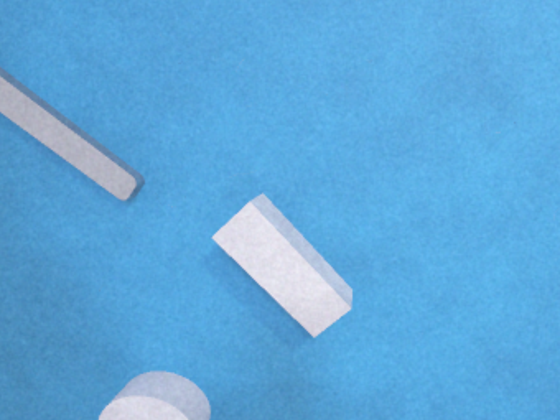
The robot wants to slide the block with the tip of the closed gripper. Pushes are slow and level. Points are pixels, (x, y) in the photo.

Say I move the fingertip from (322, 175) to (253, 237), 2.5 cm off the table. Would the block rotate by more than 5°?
Yes
